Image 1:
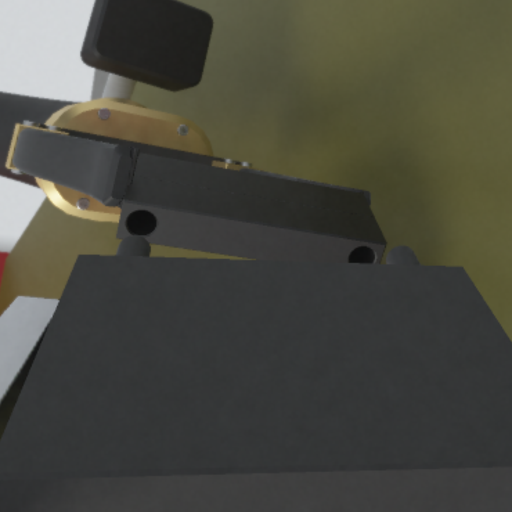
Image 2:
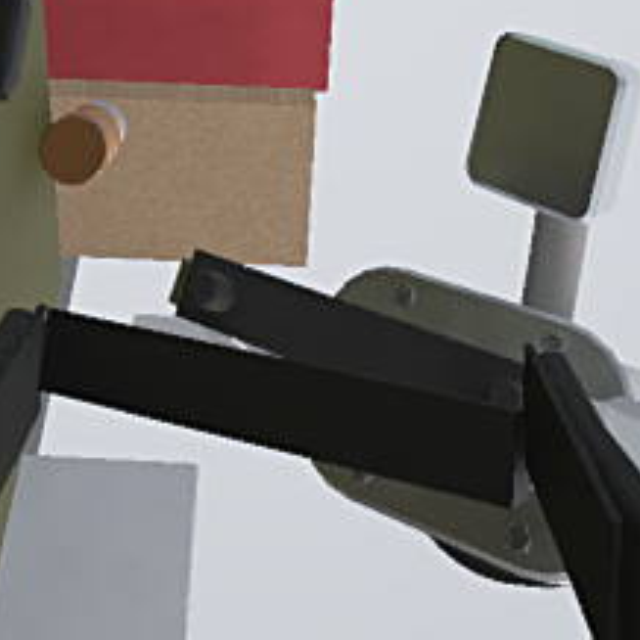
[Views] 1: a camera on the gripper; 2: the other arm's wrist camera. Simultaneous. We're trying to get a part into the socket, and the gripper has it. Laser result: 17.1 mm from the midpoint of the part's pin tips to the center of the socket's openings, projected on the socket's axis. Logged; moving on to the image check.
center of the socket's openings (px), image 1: (256,241)
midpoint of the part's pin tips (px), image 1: (272,252)
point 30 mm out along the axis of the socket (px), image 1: (265,342)
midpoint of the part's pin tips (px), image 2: (342,339)
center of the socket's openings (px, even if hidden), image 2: (306,402)
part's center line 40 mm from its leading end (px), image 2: (388,356)
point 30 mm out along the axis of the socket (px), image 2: (352,406)
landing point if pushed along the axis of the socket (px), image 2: (316,330)
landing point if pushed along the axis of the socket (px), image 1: (265,205)
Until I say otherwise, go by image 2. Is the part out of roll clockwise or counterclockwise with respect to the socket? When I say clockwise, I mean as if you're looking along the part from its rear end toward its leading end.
counterclockwise
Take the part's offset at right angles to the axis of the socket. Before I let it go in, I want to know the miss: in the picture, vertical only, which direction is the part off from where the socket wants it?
Up
